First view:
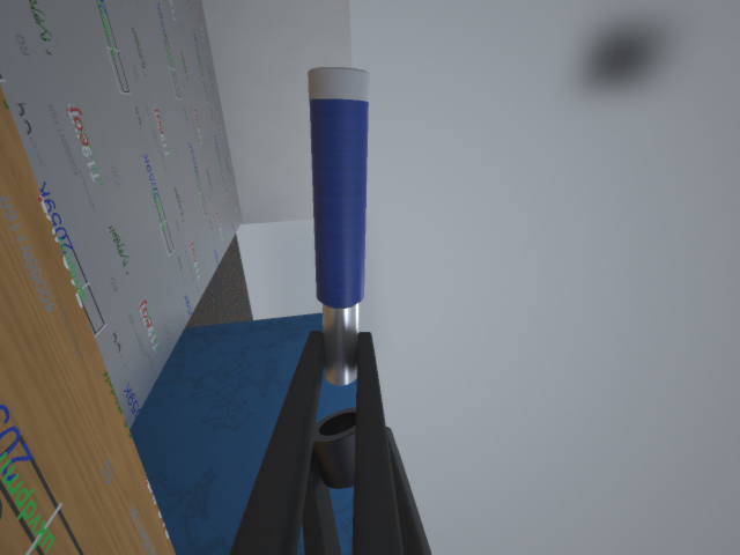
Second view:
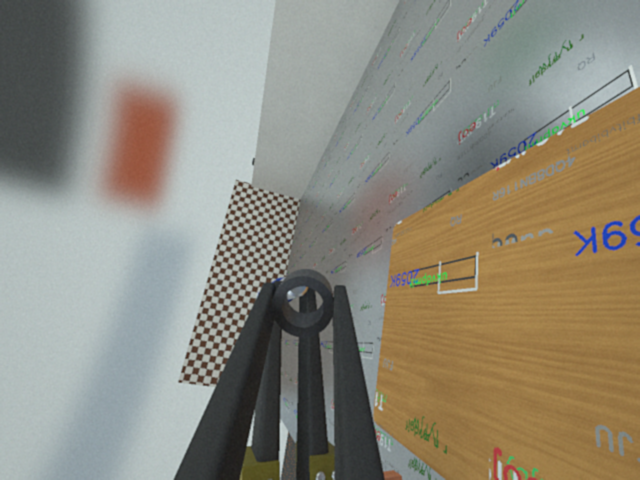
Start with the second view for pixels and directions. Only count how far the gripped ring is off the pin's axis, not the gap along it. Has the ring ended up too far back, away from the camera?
No
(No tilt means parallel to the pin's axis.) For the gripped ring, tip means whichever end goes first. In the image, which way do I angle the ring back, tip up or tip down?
Tip down
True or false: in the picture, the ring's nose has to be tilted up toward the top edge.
False
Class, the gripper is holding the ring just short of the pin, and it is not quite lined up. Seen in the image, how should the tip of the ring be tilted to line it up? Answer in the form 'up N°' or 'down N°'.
down 11°
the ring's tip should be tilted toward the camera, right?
yes
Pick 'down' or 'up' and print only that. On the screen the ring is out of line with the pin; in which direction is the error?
down
